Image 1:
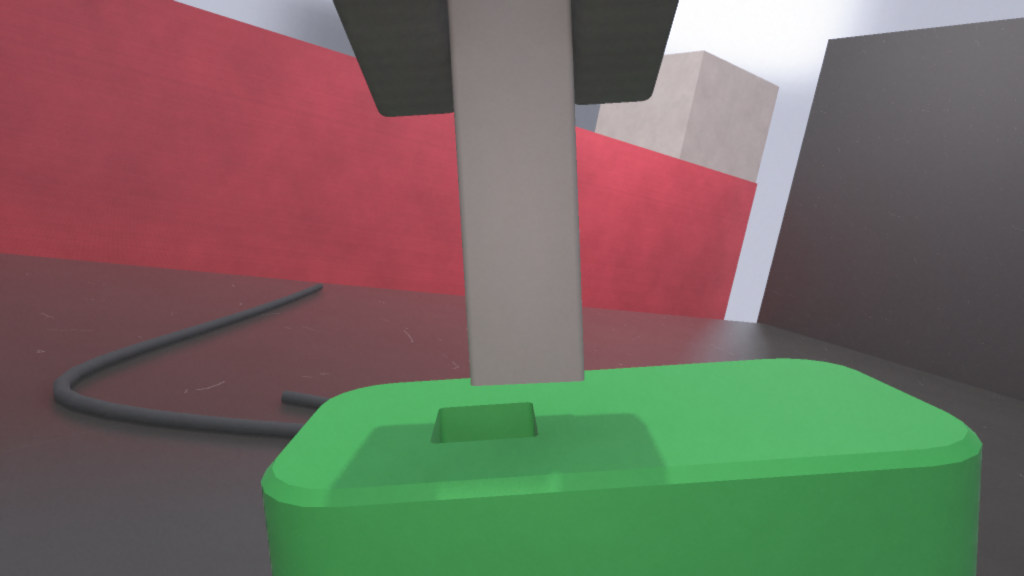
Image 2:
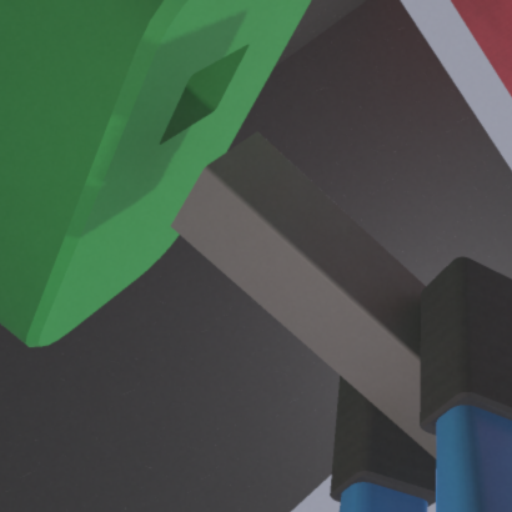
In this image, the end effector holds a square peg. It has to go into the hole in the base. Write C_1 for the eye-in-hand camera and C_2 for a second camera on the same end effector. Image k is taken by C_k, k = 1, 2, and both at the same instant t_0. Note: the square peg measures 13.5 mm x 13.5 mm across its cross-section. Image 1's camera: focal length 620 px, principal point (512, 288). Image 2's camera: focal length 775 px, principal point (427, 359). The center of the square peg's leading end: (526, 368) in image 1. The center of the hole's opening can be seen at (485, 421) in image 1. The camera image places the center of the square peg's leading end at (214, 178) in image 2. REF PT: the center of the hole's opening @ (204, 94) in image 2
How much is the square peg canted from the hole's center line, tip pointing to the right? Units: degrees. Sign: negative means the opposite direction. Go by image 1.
0

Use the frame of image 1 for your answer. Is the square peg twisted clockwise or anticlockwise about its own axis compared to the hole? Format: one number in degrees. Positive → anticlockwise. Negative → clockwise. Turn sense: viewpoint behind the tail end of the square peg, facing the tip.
-2

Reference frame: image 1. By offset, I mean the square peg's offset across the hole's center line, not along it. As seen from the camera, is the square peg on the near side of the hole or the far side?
near

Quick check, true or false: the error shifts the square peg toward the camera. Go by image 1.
True
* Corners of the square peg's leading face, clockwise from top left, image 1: (477, 357), (575, 353), (585, 381), (470, 386)
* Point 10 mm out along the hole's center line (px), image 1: (480, 350)
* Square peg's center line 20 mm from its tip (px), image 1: (519, 211)
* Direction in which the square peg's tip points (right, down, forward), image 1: [0.05, 0.99, 0.14]
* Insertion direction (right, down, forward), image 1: [0.06, 0.99, 0.14]
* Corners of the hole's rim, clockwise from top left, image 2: (190, 75), (250, 42), (215, 110), (157, 146)
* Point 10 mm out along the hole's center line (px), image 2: (258, 143)
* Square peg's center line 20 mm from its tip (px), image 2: (319, 273)
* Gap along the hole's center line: 8.6 mm
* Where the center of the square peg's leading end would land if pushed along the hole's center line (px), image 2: (167, 137)
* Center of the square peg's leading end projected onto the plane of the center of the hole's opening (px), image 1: (530, 432)
